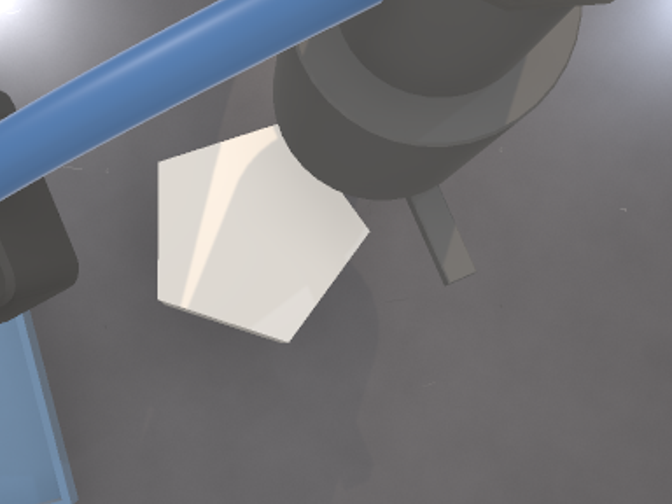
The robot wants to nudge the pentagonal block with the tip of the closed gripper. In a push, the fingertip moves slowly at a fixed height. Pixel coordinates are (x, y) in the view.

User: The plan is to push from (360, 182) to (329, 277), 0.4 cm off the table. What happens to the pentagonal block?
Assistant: It slides, and turns clockwise by about 30° (seen from above).
